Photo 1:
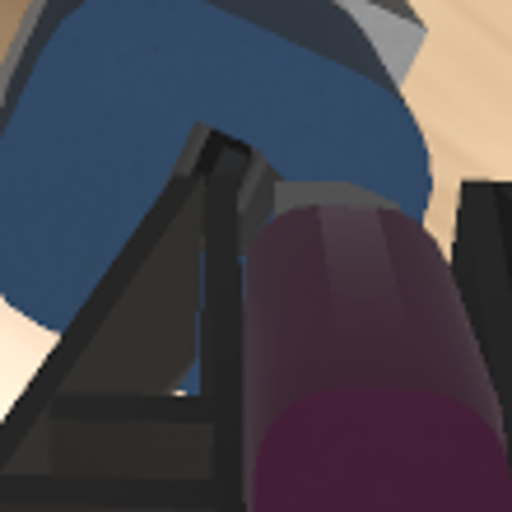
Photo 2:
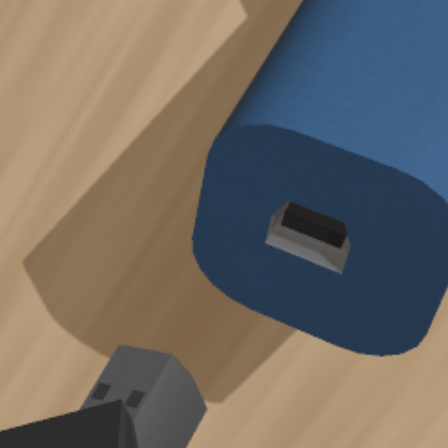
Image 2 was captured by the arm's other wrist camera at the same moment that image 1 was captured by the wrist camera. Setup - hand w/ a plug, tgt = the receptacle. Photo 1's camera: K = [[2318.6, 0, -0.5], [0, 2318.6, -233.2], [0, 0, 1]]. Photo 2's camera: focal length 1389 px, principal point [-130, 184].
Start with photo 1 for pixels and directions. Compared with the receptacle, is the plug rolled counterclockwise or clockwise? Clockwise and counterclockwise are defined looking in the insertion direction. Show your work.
Across its tip, its midline runs from [273, 246] to [398, 250]
Matched to the receptacle, that would run from [279, 221] to [392, 275]
So it's rolled about 24° counterclockwise
Answer: counterclockwise
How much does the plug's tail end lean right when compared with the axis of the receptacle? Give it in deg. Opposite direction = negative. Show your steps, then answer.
Tip at [336, 248]
30 mm back along its center line: [362, 403]
If it were straight, that would be at [393, 423]
The difference has a component of 30.7 px left
At about 21.83 px/mm, that's 30.7 / 21.83 = 1.4 mm
Its tail end leans asin(1.4 / 30) = 3° that way, so its tip points right
Answer: -3
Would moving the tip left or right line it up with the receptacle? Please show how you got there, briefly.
Tip at [336, 248], receptacle at [220, 195]
Gap along the axis ≈ 25.6 mm
Pushed straight in, it lands at [303, 150]
Its miss has a component of 83.1 px right
Scale that way ≈ 14.32 px/mm
Offset = 83.1 / 14.32 = 5.8 mm
Answer: left
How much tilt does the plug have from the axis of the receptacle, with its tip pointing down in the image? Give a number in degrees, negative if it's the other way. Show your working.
Tip at [336, 248]
30 mm back along its center line: [362, 403]
If it were straight, that would be at [393, 423]
The difference has a component of 18.5 px up in the image
At about 21.25 px/mm, that's 18.5 / 21.25 = 0.9 mm
Its tail end leans asin(0.9 / 30) = 2° that way, so its tip points down in the image
Answer: +2
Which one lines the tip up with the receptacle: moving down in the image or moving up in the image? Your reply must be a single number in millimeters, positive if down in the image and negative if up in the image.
+3.3
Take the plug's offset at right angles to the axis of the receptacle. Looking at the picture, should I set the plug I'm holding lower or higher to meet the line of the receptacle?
lower
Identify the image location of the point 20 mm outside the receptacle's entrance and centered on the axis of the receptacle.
[232, 275]
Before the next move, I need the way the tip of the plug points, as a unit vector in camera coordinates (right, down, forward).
[0.10, -0.03, 0.99]
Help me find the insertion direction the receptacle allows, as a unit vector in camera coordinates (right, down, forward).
[0.06, -0.06, 1.00]
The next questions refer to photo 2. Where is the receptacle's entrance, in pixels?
[309, 235]
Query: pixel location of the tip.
[158, 373]
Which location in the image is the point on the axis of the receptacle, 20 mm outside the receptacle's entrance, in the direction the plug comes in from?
[232, 377]
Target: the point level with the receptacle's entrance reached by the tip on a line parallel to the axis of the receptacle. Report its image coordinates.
[265, 191]
